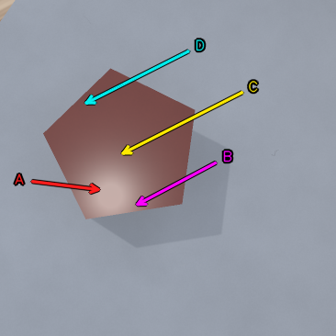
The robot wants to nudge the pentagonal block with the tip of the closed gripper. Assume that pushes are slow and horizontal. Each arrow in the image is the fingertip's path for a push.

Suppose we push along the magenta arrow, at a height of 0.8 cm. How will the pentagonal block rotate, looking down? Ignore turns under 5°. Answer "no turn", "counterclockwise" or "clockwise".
clockwise
